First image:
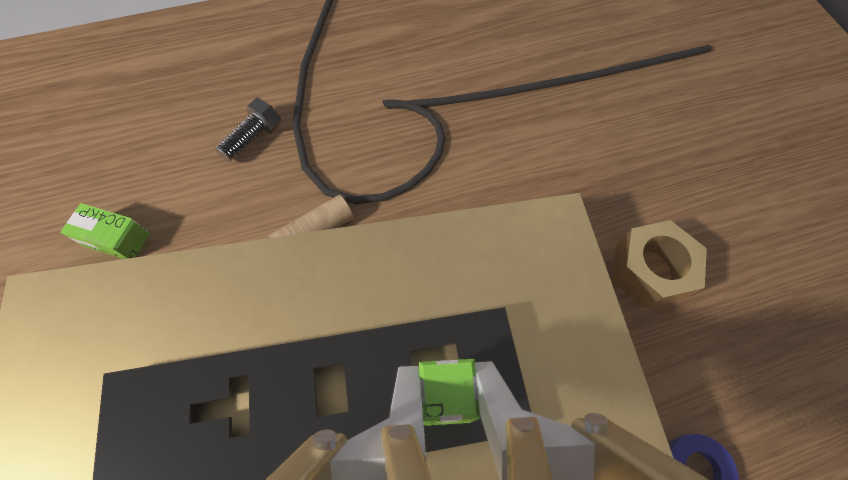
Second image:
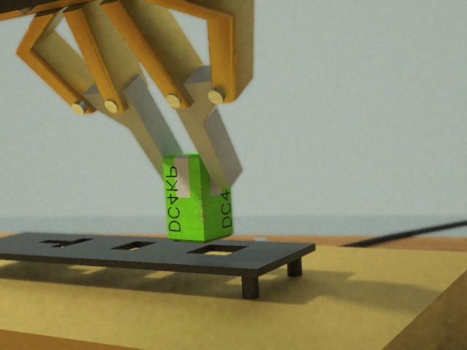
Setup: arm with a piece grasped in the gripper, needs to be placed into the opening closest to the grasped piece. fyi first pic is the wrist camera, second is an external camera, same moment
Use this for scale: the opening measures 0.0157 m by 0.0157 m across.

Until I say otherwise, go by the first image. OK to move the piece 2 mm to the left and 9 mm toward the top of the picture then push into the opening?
No. Roll the piece 6° anticlockwise, as seen from its upper end. Then make that move, and slide it straight in.
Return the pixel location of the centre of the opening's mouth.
x=436, y=370
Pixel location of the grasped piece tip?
x=443, y=398
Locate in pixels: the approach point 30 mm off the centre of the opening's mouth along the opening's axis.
x=441, y=354
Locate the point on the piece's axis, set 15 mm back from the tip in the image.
x=446, y=393
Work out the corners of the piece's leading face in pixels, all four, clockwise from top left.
x=421, y=378, x=461, y=376, x=465, y=419, x=424, y=422
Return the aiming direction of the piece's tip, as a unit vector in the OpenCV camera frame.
[-0.02, 0.41, 0.91]
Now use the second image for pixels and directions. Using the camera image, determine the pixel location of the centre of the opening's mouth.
x=217, y=249
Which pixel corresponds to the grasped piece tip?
x=201, y=238
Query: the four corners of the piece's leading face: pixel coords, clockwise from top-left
x=172, y=241, x=198, y=234, x=229, y=236, x=204, y=243
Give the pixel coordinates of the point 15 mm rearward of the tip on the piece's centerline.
x=198, y=192
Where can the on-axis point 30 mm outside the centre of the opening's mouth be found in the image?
x=212, y=159
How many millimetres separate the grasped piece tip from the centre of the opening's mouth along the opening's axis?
5 mm
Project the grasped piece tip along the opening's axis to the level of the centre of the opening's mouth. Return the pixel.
x=202, y=255
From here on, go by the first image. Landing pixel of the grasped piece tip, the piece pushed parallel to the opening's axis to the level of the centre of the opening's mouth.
x=442, y=400
